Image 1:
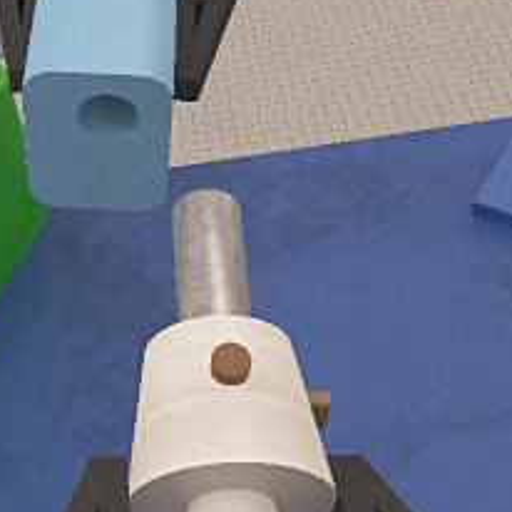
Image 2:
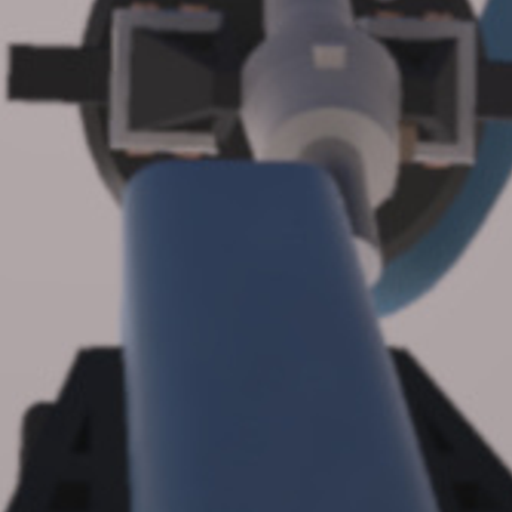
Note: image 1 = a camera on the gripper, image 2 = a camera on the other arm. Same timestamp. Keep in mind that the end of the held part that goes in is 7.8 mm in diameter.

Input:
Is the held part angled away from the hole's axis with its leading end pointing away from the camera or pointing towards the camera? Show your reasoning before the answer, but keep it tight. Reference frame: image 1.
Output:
Leading end at [205, 209]
30 mm back along its center line: [226, 455]
If it were straight, that would be at [203, 450]
The difference has a component of 4.5 px away from the camera
At about 4.8 px/mm, that's 4.5 / 4.8 = 0.9 mm
Its tail end leans asin(0.9 / 30) = 2° that way, so its leading end points towards the camera
Final answer: Towards
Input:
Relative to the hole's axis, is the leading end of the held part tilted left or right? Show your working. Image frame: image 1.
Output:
Leading end at [205, 209]
30 mm back along its center line: [226, 455]
If it were straight, that would be at [203, 450]
The difference has a component of 24.2 px right
At about 10.24 px/mm, that's 24.2 / 10.24 = 2.4 mm
Its tail end leans asin(2.4 / 30) = 5° that way, so its leading end points left
Final answer: Left
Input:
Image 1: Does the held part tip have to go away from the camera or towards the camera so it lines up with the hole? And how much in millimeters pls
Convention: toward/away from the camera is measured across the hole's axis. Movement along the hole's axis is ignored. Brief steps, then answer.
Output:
Leading end at [205, 209], hole at [108, 116]
Gap along the axis ≈ 16.4 mm
Pushed straight in, it lands at [206, 106]
Its miss has a component of 15.7 px towards the camera
Scale that way ≈ 5.41 px/mm
Offset = 15.7 / 5.41 = 2.9 mm
Final answer: Away, 2.9 mm
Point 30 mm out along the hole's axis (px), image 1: [90, 316]
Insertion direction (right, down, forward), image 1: [0.07, -0.73, 0.68]
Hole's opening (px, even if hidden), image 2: [240, 345]
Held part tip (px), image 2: [343, 266]
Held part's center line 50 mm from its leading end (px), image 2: [311, 40]
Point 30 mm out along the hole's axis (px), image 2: [212, 172]
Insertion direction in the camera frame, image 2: [0.00, 0.37, -0.93]
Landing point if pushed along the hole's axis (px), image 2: [373, 371]
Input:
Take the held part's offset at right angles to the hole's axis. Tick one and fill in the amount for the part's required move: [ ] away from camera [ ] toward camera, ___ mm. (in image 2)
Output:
Toward camera, 5.7 mm
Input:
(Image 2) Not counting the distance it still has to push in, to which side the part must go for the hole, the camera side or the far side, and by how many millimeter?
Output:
To the camera side, 5.7 mm.
